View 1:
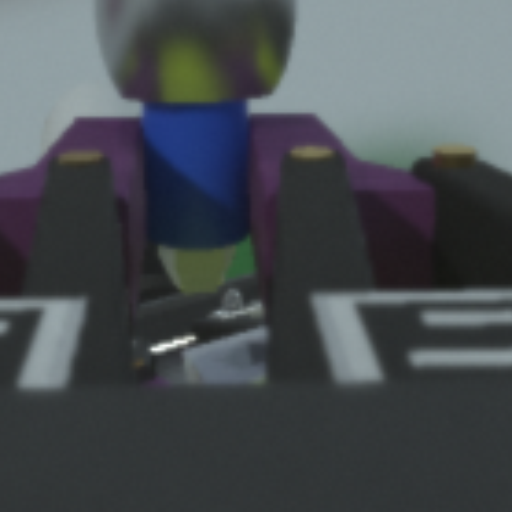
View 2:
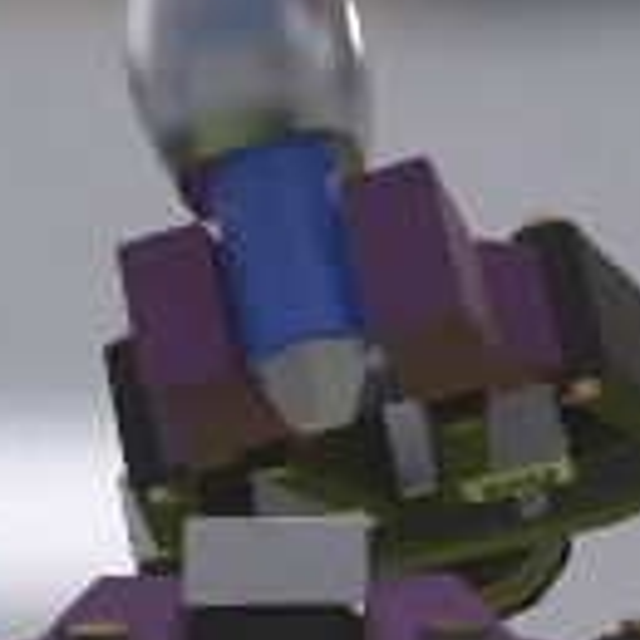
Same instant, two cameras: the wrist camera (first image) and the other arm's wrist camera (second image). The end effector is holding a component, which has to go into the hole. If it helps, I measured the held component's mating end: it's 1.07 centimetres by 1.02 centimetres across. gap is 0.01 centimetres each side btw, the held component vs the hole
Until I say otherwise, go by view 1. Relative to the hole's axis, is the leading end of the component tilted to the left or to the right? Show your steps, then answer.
Leading end at [198, 285]
30 mm back along its center line: [194, 71]
If it were straight, that would be at [148, 75]
The difference has a component of 46.3 px to the right
At about 7.5 px/mm, that's 46.3 / 7.5 = 6.2 mm
Its rear end leans asin(6.2 / 30) = 12° that way, so its leading end points to the left
So: Left

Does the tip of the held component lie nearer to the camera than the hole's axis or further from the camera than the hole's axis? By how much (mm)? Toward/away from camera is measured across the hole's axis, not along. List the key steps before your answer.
View 1: leading end at [198, 285], hole at [256, 350]
View 2: leading end at [325, 422], hole at [275, 523]
Let g be the gap along the axis, d the offset away from view 1's camera, and s the offset to the right in view 1
s ≈ -5.7 mm
In view 1 it looks 10.3 mm out along the axis: 0.94 g + 0.33 d + 0.01 s = 10.3
In view 2 it looks 10.6 mm out along the axis: 1.0 g + 0.06 d - 0.01 s = 10.6
Solving: g = 10.4 mm, d = 1.6 mm
So: 1.6 mm further

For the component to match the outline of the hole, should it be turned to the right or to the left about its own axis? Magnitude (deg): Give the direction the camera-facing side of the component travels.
9 degrees right
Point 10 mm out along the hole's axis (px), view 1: [240, 282]
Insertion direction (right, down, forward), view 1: [0.23, 0.97, 0.12]
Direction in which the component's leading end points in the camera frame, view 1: [0.02, 0.98, 0.19]
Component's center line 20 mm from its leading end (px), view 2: [287, 246]
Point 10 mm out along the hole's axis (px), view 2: [274, 430]
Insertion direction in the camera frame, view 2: [0.01, 1.00, -0.05]
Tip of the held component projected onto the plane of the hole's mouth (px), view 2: [326, 521]
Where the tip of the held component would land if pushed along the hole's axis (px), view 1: [215, 356]
